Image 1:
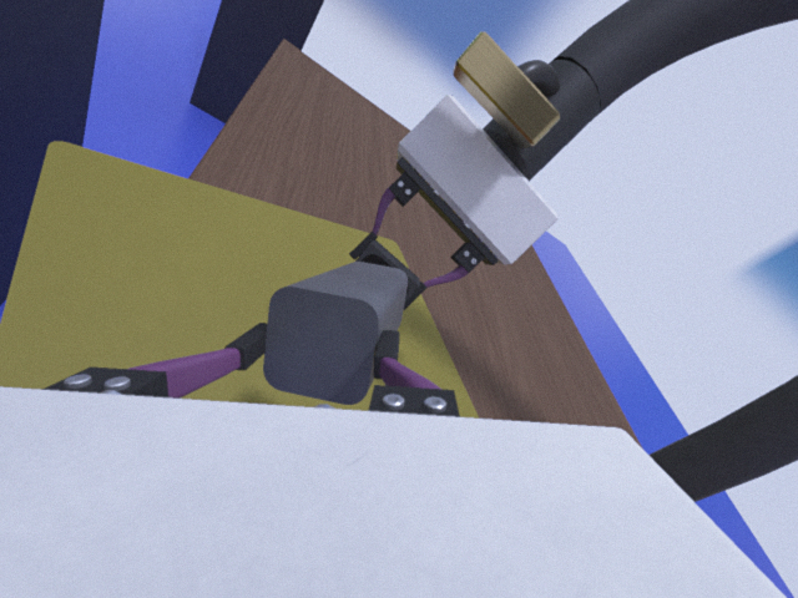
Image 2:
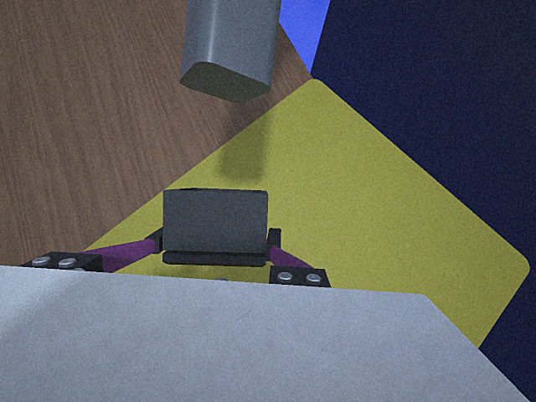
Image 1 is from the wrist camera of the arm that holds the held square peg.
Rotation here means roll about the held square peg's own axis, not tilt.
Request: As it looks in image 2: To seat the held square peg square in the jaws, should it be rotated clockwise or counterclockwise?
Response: Clockwise
